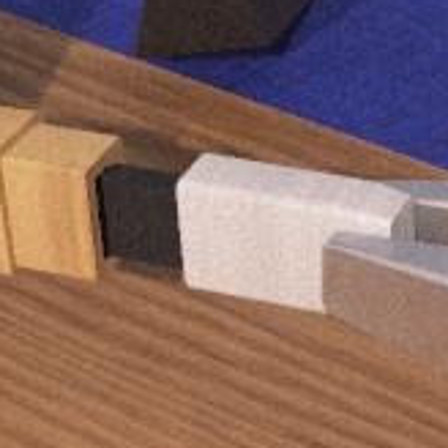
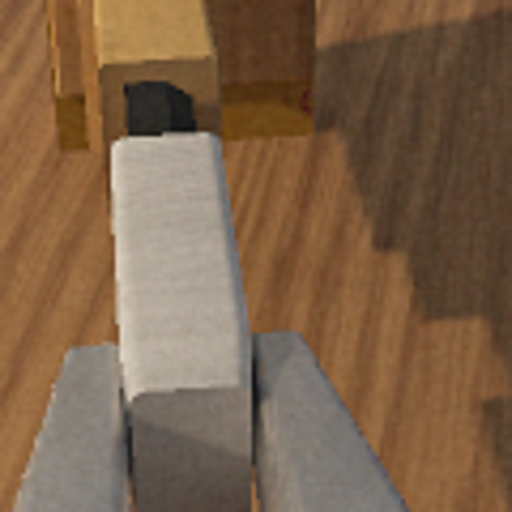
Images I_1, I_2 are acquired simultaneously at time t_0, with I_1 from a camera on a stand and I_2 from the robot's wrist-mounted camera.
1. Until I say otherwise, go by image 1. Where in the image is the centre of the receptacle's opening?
(110,209)
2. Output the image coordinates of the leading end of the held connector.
(115,205)
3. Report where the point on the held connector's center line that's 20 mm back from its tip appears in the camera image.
(218,224)
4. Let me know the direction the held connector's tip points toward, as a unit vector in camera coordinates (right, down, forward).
[-0.92, -0.18, 0.35]
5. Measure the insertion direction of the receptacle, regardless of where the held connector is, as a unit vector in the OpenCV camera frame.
[-0.93, -0.17, 0.34]
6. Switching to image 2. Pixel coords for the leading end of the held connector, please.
(160,138)
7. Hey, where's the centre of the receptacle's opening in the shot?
(161,140)
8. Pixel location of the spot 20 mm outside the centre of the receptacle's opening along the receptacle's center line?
(174,241)
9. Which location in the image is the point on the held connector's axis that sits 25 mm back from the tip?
(173,268)
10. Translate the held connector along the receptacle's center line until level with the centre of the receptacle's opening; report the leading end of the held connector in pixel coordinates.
(160,132)
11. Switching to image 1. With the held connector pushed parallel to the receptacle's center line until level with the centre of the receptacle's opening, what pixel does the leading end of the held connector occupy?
(109,204)
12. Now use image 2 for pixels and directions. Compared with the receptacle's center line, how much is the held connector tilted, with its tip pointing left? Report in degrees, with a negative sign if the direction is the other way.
-0.9
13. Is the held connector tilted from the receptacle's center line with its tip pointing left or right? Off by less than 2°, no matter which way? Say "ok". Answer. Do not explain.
ok
